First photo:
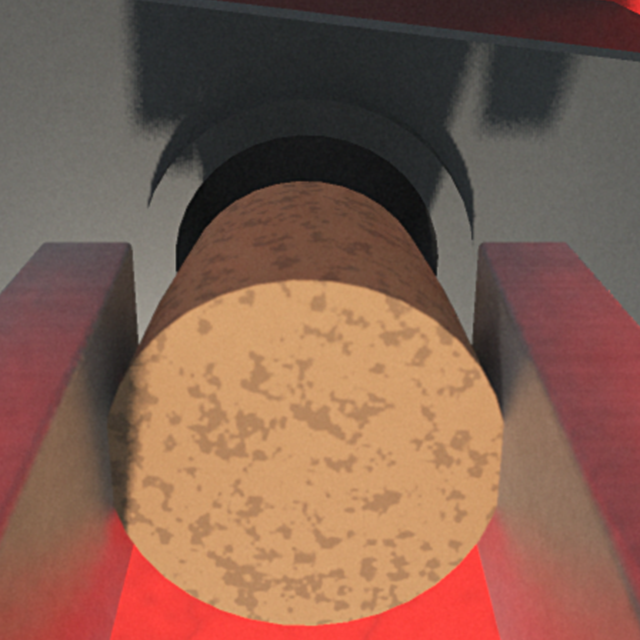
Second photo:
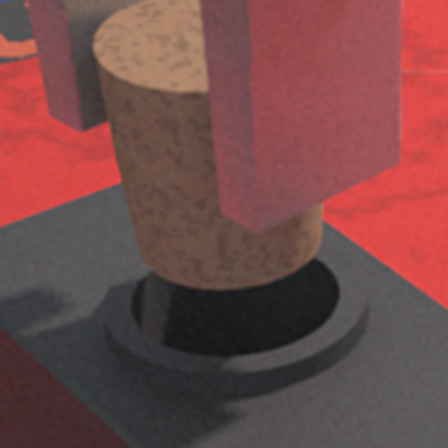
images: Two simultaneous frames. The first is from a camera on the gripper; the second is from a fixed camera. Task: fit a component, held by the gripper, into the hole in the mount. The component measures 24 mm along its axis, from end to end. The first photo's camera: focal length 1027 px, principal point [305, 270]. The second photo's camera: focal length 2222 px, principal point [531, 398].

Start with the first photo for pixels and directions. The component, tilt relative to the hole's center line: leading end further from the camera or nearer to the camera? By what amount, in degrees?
0°
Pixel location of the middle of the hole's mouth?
[306, 263]
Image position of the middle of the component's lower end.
[305, 298]
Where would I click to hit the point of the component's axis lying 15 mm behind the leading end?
[305, 388]
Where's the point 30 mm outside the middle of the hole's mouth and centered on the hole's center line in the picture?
[306, 450]
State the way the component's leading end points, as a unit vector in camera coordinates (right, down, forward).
[0.00, -0.38, 0.93]
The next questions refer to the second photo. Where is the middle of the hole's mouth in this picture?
[235, 297]
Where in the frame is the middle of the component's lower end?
[230, 239]
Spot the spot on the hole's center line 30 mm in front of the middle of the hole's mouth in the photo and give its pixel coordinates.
[211, 51]
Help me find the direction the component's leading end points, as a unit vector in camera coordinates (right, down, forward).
[0.01, 0.81, 0.59]
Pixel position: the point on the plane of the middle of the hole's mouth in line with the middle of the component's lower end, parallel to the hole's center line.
[236, 297]
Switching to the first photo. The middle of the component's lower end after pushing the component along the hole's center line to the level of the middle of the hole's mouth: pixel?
[305, 263]
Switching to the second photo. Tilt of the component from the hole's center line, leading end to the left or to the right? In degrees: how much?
0°
